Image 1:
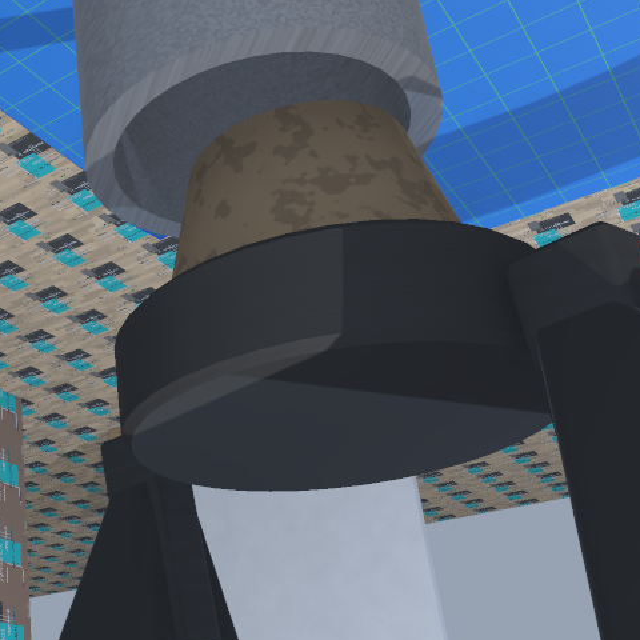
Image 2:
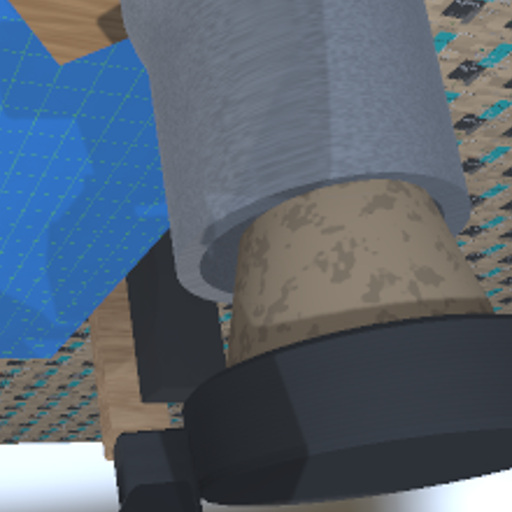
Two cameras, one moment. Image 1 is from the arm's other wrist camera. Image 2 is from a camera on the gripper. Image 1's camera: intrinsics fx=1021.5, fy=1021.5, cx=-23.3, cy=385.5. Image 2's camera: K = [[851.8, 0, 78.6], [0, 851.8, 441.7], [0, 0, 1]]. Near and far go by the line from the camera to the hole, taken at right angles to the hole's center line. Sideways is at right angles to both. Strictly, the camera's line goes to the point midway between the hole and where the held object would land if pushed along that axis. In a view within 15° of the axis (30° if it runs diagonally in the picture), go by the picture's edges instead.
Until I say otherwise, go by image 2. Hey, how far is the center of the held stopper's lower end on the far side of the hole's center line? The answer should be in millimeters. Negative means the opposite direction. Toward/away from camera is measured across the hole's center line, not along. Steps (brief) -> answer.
Image 2: leading end at (332, 229), hole at (317, 249)
Image 1: leading end at (295, 167), hole at (257, 150)
Let g be the gap along the axis, d the offset away from image 2's camera, and s the offset to the right in image 2
s ≈ 2.4 mm
In image 2 it looks -2.2 mm out along the axis: 0.92 g + 0.39 d = -2.2
In image 1 it looks 4.1 mm across the axis (right is positive): -0.88 d - 0.47 s = 4.1
Solving: g = 0.1 mm, d = -5.9 mm
=> -5.9
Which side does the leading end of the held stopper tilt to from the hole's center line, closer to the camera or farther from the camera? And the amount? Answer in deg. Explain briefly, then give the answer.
Leading end at (332, 229)
30 mm back along its center line: (373, 446)
If it were straight, that would be at (373, 446)
The difference has a component of 0.0 px farther from the camera
At about 1.37 px/mm, that's 0.0 / 1.37 = 0.0 mm
Its rear end leans asin(0.0 / 30) = 0° that way
=> 0°
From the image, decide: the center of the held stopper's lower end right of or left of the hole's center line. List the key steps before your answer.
Leading end at (332, 229), hole at (317, 249)
Gap along the axis ≈ 0.1 mm
Pushed straight in, it lands at (332, 228)
Its miss has a component of 18.5 px right
Scale that way ≈ 7.65 px/mm
Offset = 18.5 / 7.65 = 2.4 mm
=> Right
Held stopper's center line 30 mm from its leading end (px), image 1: (335, 399)
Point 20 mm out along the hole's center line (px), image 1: (280, 302)
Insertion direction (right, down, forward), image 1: [-0.02, -0.92, 0.39]
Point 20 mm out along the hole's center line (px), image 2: (342, 384)
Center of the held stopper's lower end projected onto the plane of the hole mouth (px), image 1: (295, 166)
